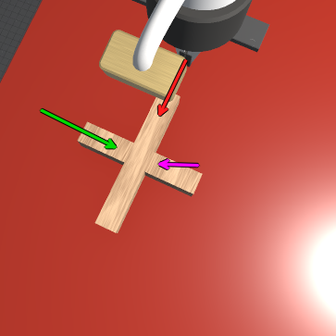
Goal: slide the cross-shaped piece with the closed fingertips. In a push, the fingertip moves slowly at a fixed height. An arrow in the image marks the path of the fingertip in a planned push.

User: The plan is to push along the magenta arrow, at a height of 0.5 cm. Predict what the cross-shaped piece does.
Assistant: It slides, and turns clockwise by about 10° (seen from above).
